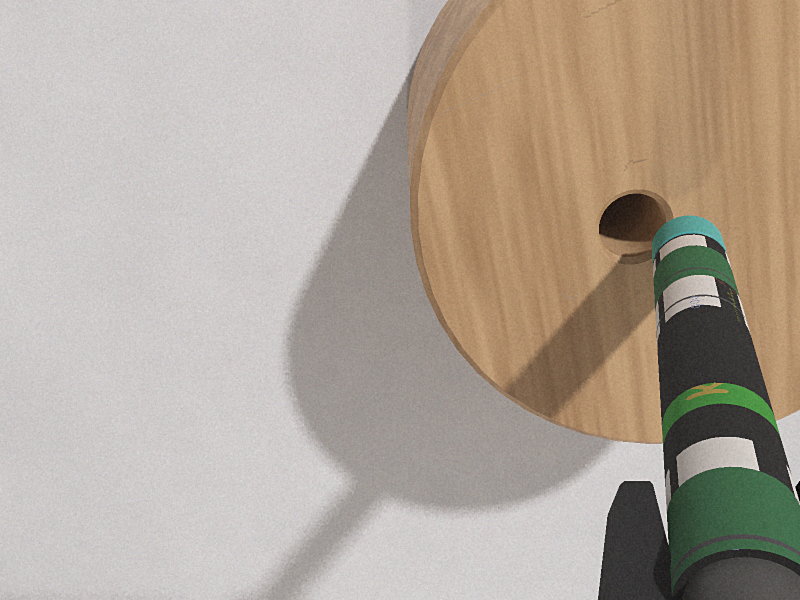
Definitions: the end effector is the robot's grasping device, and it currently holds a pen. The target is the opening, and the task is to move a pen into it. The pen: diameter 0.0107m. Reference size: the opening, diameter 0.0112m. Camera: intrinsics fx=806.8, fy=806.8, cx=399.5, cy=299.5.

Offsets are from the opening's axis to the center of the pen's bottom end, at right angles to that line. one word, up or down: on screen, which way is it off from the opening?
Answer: down
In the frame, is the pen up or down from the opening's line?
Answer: It's down from the line in the frame.
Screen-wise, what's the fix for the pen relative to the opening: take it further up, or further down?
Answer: Take it further up on the screen.
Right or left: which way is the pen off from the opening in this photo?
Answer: It's off to the right.
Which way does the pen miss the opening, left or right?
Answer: right
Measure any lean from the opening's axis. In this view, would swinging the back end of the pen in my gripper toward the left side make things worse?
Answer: Yes
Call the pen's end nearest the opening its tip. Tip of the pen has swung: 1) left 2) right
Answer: 2
